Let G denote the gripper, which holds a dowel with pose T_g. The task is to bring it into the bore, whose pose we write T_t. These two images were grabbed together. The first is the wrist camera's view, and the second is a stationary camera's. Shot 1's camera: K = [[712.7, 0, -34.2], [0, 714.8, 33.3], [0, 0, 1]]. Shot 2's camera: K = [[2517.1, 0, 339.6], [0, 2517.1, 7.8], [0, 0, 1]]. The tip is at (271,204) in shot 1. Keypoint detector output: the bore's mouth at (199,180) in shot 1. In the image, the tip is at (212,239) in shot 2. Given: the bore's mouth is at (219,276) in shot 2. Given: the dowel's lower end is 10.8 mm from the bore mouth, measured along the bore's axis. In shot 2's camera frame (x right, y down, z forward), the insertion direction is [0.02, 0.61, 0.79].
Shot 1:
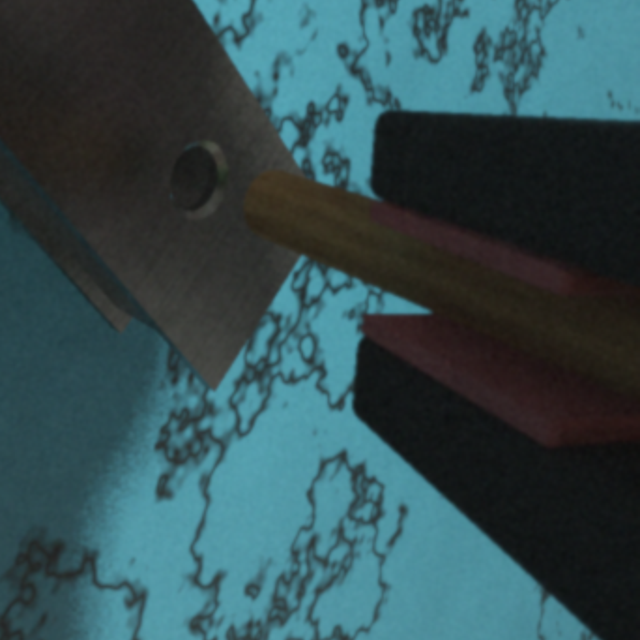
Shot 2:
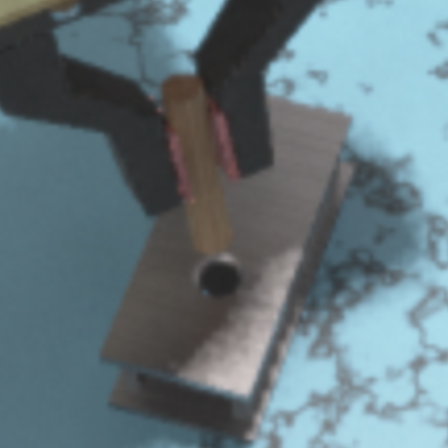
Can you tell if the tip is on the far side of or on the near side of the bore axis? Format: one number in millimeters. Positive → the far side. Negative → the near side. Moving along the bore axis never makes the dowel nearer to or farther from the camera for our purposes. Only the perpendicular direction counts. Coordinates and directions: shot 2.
1
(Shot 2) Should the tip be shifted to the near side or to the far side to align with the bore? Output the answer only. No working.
near side
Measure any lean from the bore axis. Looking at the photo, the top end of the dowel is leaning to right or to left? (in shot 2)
left
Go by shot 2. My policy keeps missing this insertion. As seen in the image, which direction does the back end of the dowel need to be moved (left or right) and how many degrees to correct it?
Right, 3 degrees
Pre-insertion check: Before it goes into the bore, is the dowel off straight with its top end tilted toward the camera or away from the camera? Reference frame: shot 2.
Its top end is tilted 9° away from the camera.
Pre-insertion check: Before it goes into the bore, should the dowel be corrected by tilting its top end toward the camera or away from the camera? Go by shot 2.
Its top end should be tilted 9° toward the camera.
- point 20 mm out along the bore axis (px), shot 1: (365,229)
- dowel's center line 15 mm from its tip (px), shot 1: (404,252)
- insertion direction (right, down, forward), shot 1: [-0.48, -0.05, 0.88]
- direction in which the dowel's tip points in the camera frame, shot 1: [-0.33, -0.04, 0.94]
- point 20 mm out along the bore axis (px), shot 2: (211,216)
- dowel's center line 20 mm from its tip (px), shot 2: (197,164)
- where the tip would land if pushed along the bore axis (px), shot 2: (216,270)
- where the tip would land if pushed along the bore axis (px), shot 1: (192,180)
